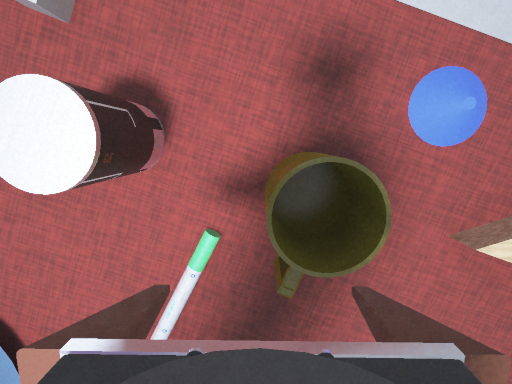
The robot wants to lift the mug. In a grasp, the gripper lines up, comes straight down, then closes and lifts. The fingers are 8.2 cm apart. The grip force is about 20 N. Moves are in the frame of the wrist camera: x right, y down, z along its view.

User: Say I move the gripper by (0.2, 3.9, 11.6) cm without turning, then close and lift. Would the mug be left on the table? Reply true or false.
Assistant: true
